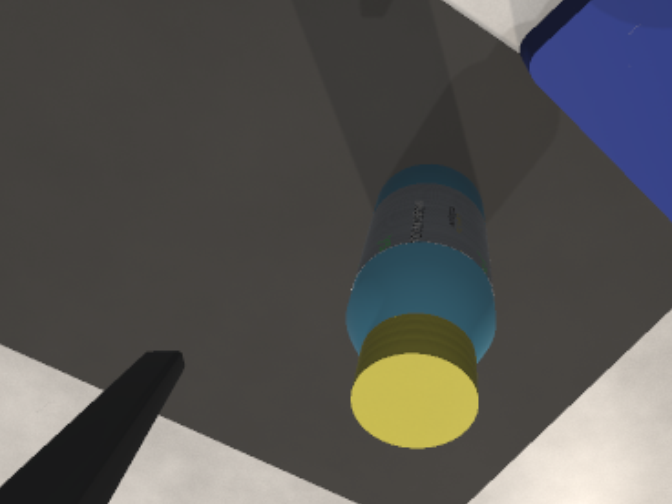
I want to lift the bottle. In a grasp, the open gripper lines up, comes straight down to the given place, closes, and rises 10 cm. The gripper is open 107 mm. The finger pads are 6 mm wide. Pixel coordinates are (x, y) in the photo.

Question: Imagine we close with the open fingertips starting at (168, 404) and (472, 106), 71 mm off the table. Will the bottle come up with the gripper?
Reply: No
